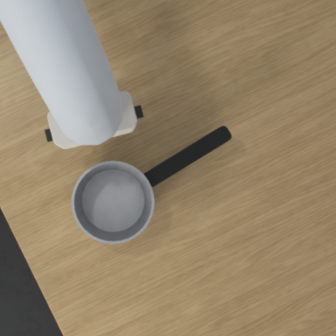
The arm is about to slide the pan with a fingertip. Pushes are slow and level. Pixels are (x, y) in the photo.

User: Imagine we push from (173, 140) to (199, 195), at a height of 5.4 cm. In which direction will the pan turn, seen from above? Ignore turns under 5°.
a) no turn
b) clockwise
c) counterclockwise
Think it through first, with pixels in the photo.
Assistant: In the photo, it goes mostly down.
The center of mass is at (118, 197).
The push's line passes right of the center of mass.
Pushing down, right of the center of mass, turns it clockwise.
Answer: b
